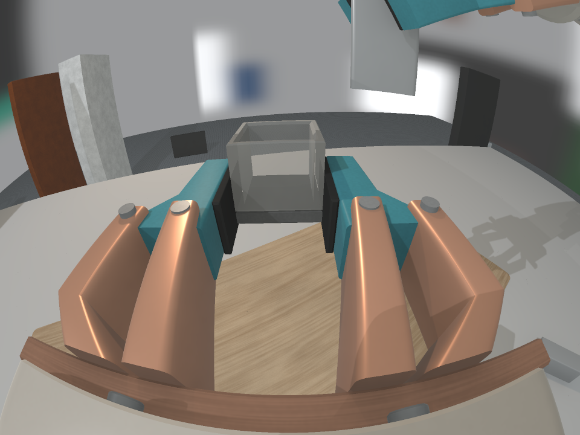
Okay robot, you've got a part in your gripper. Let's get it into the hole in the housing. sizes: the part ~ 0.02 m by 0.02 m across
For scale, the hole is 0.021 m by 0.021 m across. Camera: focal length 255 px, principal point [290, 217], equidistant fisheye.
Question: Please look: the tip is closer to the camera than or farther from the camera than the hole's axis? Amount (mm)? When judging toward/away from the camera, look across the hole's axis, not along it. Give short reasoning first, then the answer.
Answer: Tip at [380, 89], hole at [277, 129]
Gap along the axis ≈ 12.9 mm
Pushed straight in, it lands at [377, 125]
Its miss has a component of 9.1 px farther from the camera
Scale that way ≈ 0.72 px/mm
Offset = 9.1 / 0.72 = 12.6 mm
Answer: farther, 12.6 mm

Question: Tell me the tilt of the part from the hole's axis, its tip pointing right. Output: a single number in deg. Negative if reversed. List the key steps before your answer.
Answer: Tip at [380, 89]
30 mm back along its center line: [383, 3]
If it were straight, that would be at [383, 3]
The difference has a component of 0.0 px left
At about 3.11 px/mm, that's 0.0 / 3.11 = 0.0 mm
Its rear end leans asin(0.0 / 30) = 0° that way
Answer: 0

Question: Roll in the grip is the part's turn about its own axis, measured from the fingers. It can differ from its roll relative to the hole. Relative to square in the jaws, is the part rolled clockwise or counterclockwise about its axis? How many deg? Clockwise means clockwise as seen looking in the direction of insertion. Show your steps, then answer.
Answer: Across its tip, its midline runs from [350, 86] to [409, 93]
Square in the fingers, that would run from [352, 87] to [406, 91]
So it's rolled about 19° clockwise
Answer: clockwise, 19°

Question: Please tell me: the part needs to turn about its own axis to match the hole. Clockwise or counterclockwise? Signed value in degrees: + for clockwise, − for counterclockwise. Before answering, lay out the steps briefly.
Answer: Across its tip, its midline runs from [350, 86] to [409, 93]
Matched to the hole, that would run from [351, 86] to [407, 92]
So it's rolled about 15° clockwise
Answer: -15
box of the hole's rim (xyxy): [236, 121, 315, 141]
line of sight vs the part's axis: 86°
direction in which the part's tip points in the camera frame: [0.02, 0.83, 0.56]
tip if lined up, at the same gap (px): [275, 88]
